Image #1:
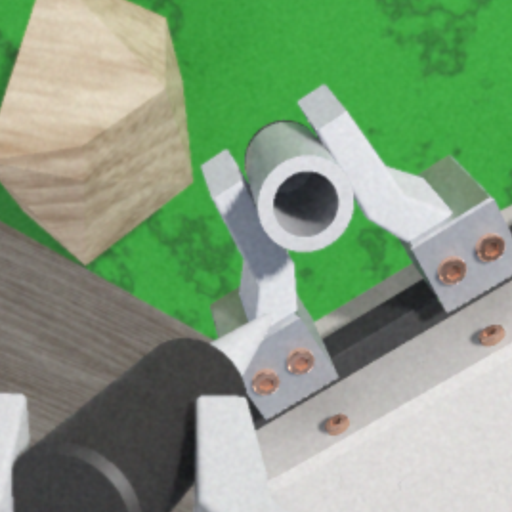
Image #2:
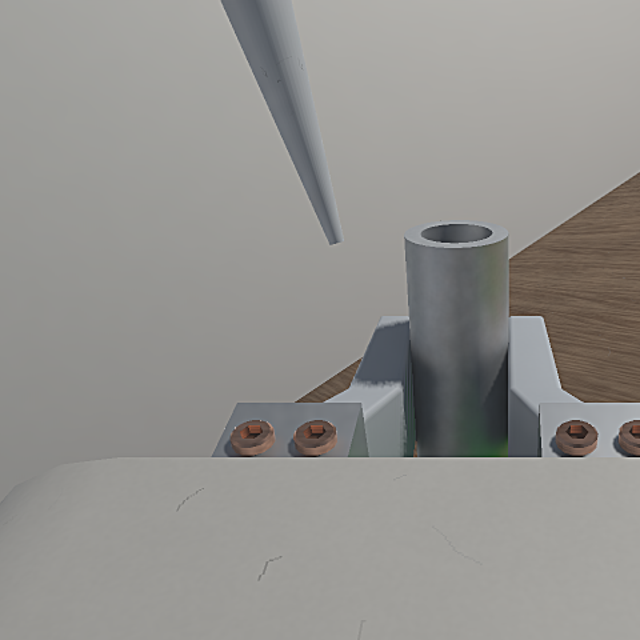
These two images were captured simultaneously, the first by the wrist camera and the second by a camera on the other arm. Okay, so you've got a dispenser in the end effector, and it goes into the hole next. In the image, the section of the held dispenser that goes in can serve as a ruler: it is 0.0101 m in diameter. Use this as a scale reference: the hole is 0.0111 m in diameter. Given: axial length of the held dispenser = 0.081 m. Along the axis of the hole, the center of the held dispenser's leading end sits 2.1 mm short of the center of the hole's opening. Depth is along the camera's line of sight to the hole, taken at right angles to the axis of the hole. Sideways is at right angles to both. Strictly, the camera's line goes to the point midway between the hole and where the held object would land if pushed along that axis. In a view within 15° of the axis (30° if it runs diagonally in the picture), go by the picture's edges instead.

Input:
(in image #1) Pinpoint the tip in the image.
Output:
(267, 318)

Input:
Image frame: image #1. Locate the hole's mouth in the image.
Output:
(305, 204)

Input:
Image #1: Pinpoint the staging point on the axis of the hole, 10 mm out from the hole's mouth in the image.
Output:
(312, 217)

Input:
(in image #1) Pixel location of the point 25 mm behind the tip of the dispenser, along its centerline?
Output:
(223, 362)

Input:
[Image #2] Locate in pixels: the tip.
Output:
(337, 243)

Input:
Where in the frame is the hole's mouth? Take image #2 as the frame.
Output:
(456, 233)

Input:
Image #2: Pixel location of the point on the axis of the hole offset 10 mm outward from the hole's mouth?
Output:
(454, 167)

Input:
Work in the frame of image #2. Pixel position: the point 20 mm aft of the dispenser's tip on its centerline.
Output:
(288, 95)

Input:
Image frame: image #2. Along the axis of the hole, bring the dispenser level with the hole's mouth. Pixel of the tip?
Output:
(338, 257)

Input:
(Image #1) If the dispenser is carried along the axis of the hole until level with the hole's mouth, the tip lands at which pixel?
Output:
(266, 315)

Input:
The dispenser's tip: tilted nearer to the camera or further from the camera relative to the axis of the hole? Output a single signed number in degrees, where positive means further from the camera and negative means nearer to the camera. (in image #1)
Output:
8

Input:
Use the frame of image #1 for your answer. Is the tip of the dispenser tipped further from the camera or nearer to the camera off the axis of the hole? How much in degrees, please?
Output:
8 degrees further

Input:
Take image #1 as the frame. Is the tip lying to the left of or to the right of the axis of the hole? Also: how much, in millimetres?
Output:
12.5 mm left

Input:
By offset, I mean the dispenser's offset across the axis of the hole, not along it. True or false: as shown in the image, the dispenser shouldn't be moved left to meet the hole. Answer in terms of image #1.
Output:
True

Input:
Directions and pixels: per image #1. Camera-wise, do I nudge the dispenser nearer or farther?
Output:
nearer

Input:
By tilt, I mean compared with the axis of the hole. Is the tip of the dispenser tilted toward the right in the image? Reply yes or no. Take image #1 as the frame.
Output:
yes

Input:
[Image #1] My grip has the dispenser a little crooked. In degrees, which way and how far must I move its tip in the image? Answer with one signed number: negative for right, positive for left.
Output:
18°
